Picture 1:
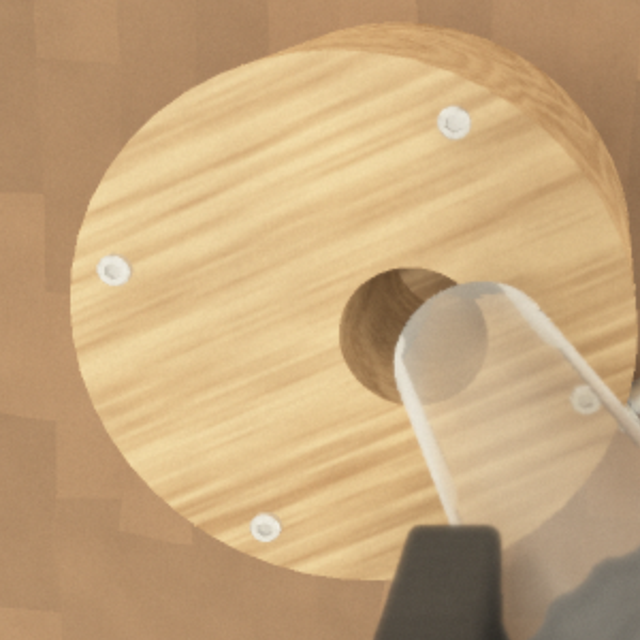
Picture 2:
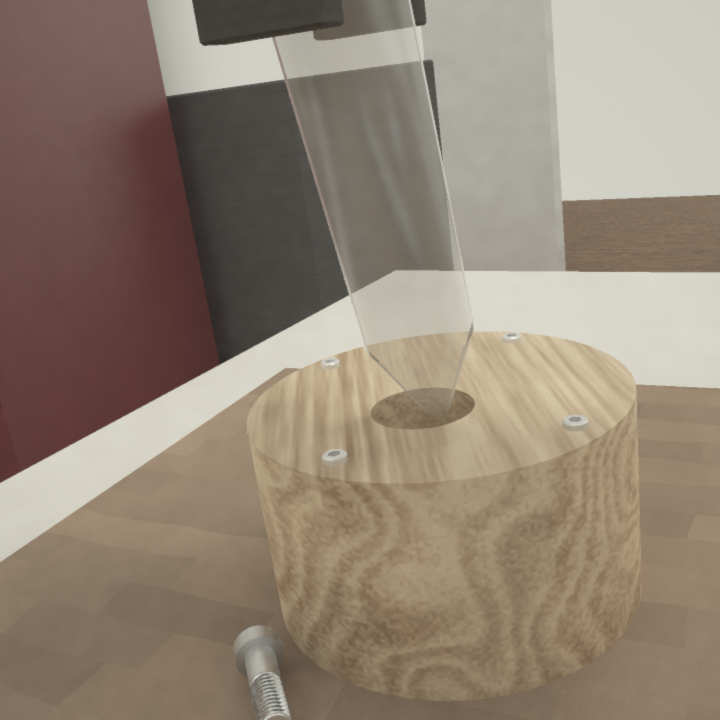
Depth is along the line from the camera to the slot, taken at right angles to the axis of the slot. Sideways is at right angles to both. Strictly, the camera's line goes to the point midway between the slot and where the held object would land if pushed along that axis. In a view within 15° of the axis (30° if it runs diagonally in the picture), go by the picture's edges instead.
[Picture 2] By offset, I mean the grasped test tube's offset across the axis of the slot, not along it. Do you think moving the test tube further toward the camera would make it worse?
Yes
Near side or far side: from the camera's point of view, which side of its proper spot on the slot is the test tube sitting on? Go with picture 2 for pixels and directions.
Near side
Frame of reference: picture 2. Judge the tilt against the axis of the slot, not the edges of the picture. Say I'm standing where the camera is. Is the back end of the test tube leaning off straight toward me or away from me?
Toward
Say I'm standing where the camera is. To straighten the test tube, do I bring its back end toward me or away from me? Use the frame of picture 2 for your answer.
Away
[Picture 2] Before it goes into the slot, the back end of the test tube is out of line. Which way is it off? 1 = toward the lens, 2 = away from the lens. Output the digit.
1
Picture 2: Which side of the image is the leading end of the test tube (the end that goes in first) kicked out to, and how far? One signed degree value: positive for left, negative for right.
-6°
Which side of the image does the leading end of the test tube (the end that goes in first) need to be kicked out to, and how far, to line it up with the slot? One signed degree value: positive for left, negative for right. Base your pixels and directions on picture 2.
6°
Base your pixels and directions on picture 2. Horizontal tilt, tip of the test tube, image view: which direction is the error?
Right
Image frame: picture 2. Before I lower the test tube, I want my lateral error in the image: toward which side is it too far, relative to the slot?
The right.
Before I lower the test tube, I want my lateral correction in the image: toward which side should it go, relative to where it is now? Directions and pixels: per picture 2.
The left.
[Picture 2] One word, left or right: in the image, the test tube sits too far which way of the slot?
right
